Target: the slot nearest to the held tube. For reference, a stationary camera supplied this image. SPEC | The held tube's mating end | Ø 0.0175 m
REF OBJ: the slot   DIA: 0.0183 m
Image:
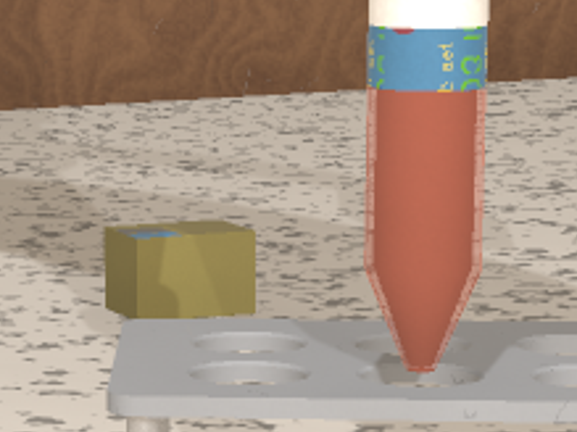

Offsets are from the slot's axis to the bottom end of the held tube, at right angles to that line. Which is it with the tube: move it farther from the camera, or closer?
Move it farther from the camera, 5 mm.
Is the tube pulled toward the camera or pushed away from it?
pulled
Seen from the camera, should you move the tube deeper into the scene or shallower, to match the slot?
Deeper
